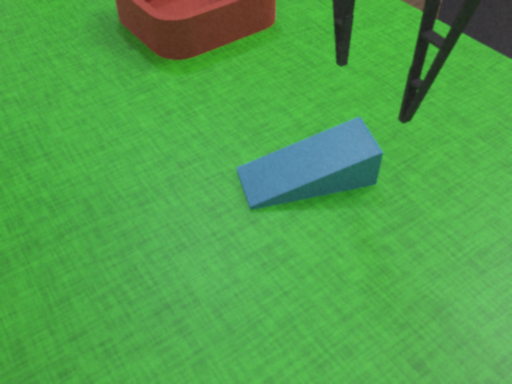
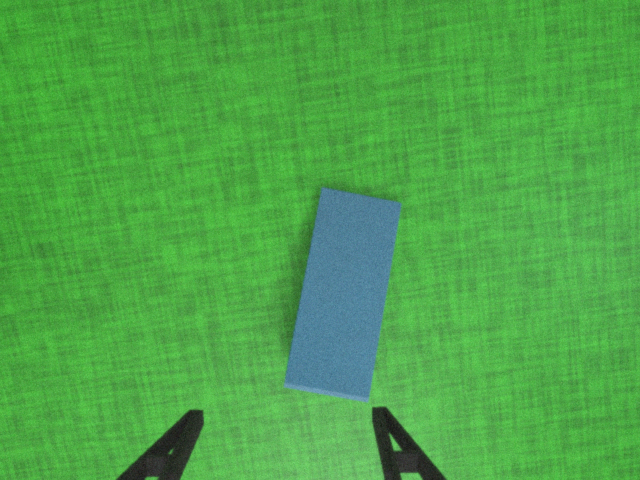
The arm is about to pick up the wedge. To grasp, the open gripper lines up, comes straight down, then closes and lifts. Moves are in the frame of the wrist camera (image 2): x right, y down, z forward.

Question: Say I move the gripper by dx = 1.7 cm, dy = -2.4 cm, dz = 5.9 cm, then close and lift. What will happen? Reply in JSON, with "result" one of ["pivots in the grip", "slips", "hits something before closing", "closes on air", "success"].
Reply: {"result": "success"}

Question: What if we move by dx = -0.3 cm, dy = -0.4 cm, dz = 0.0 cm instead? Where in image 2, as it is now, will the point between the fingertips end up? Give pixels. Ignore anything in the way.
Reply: (277, 403)

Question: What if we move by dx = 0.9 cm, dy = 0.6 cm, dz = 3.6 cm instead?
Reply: (317, 397)

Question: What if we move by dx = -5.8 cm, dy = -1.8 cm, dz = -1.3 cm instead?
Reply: (78, 370)
